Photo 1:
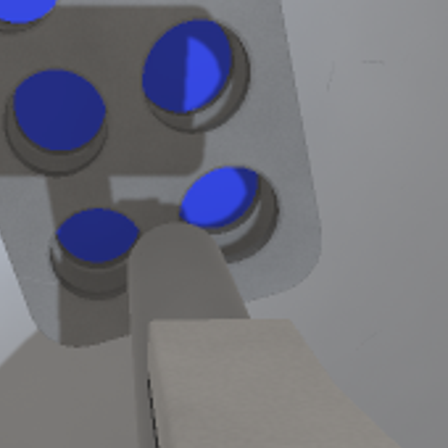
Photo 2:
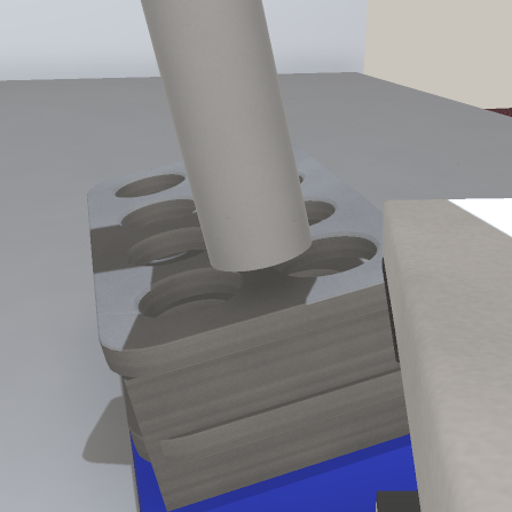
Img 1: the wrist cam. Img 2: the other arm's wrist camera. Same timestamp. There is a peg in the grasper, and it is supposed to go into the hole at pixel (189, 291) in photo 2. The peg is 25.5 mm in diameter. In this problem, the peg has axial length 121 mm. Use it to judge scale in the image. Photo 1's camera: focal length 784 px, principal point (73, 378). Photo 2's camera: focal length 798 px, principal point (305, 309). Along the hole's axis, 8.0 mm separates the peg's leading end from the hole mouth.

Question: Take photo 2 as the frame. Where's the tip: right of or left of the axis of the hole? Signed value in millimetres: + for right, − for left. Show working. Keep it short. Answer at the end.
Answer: Tip at (261, 250), hole at (189, 291)
Gap along the axis ≈ 8.0 mm
Pushed straight in, it lands at (267, 280)
Its miss has a component of 79.0 px right
Scale that way ≈ 4.0 px/mm
Offset = 79.0 / 4.0 = 19.8 mm
=> +19.8

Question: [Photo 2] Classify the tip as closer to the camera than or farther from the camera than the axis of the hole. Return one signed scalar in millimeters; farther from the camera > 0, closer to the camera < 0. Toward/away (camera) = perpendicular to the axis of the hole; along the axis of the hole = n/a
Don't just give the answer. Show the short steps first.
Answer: Photo 2: tip at (261, 250), hole at (189, 291)
Photo 1: tip at (175, 269), hole at (98, 256)
Let g be the gap along the axis, d the offset away from photo 2's camera, and s the offset to the right in photo 2
s ≈ 19.8 mm
In photo 2 it looks 5.0 mm out along the axis: 0.92 g + 0.39 d - 0.02 s = 5.0
In photo 1 it looks 3.9 mm out along the axis: 0.34 g - 0.92 d - 0.18 s = 3.9
Solving: g = 8.0 mm, d = -5.1 mm
=> -5.1

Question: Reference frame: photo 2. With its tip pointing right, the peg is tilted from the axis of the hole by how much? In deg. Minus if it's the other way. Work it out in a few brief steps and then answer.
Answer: Tip at (261, 250)
50 mm back along its center line: (211, 40)
If it were straight, that would be at (214, 40)
The difference has a component of 2.6 px left
At about 4.57 px/mm, that's 2.6 / 4.57 = 0.6 mm
Its rear end leans asin(0.6 / 50) = 1° that way, so its tip points right
=> +1

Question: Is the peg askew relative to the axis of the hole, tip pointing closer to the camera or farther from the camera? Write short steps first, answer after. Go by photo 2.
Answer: If it were straight, the peg would be seen about 69° from end-on
It's seen about 72° from end-on
Its rear end leans 72 - 69 = 3° farther from the camera, so its tip points closer to the camera
=> Closer
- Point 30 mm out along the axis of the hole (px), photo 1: (99, 299)
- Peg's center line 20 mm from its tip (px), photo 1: (181, 295)
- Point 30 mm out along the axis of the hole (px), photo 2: (158, 178)
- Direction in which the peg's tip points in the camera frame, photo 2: [0.20, 0.90, 0.39]
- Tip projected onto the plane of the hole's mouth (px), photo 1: (172, 259)

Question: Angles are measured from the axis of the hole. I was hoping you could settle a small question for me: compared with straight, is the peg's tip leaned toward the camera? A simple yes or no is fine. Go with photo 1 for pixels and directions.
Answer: No

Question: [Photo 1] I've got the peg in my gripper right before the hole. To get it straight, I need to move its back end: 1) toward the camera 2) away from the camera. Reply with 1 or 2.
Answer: 2
